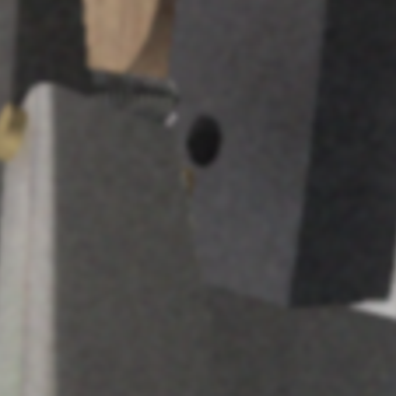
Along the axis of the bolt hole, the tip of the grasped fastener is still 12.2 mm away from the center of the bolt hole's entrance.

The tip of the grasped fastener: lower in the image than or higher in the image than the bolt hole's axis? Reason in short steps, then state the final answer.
Leading end at [165, 103], bolt hole at [203, 141]
Gap along the axis ≈ 12.2 mm
Pushed straight in, it lands at [222, 111]
Its miss has a component of 31.9 px toward the top of the picture
Scale that way ≈ 5.96 px/mm
Offset = 31.9 / 5.96 = 5.4 mm
Answer: Higher
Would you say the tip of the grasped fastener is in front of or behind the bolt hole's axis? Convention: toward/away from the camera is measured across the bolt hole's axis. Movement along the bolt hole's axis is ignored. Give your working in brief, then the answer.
Leading end at [165, 103], bolt hole at [203, 141]
Gap along the axis ≈ 12.2 mm
Pushed straight in, it lands at [222, 111]
Its miss has a component of 14.2 px toward the viewer
Scale that way ≈ 3.98 px/mm
Offset = 14.2 / 3.98 = 3.6 mm
Answer: In front
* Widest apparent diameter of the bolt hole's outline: 54 px
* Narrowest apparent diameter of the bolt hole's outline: 36 px
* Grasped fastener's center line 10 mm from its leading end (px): [113, 96]
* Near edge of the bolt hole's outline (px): [222, 143]
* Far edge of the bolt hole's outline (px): [186, 138]
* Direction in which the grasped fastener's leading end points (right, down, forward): [0.84, 0.14, 0.52]
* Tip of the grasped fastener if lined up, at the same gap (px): [147, 134]
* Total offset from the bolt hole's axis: 6.4 mm
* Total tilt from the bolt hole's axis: 2°
